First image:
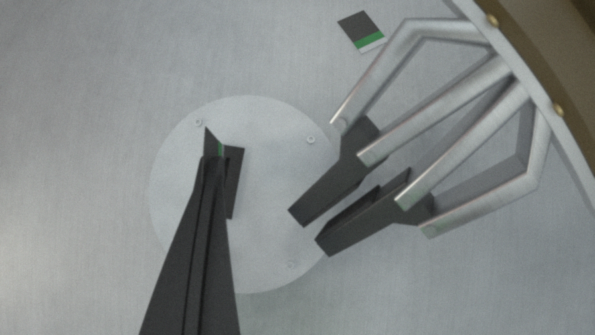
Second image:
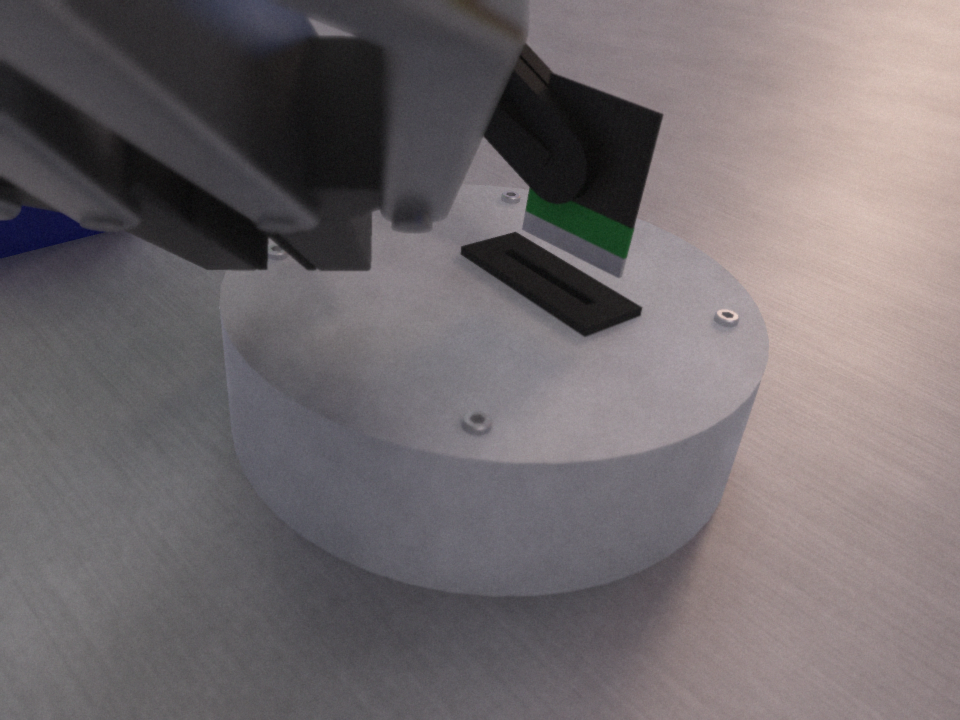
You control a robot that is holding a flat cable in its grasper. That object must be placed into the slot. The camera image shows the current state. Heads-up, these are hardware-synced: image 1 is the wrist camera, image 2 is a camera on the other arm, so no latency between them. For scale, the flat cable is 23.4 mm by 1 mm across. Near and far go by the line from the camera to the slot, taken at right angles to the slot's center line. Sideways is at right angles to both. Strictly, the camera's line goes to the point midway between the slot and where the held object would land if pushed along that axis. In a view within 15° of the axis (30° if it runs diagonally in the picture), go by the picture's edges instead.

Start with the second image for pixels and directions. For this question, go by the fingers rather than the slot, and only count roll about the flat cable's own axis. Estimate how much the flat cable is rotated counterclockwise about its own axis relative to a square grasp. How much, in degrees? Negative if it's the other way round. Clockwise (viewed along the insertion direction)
0
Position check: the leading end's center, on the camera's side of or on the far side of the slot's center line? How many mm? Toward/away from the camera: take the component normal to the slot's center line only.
Camera's side, 3.3 mm
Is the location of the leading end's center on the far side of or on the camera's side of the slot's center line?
Camera's side
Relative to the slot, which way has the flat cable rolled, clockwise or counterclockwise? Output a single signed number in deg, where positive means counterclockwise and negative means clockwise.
9
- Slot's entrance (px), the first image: (223, 180)
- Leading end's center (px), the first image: (222, 169)
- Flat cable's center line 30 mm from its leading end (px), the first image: (203, 154)
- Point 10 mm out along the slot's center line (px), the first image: (218, 178)
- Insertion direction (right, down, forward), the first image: [0.01, 0.16, 0.99]
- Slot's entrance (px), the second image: (547, 275)
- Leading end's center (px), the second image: (570, 252)
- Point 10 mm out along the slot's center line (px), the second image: (554, 229)
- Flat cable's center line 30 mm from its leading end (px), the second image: (603, 96)
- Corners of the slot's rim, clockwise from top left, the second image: (503, 251), (512, 249), (595, 301), (586, 304)
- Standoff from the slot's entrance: 7.3 mm
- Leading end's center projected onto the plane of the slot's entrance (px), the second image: (564, 285)
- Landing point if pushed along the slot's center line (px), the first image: (225, 171)
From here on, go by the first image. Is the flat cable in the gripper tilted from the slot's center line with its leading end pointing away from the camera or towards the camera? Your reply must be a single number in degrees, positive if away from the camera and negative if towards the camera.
-2
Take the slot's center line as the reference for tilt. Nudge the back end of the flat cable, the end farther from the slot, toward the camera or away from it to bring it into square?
Toward the camera
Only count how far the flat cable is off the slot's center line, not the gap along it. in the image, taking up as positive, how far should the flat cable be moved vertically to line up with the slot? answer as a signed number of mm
-4.6 mm
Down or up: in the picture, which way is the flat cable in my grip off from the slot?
up
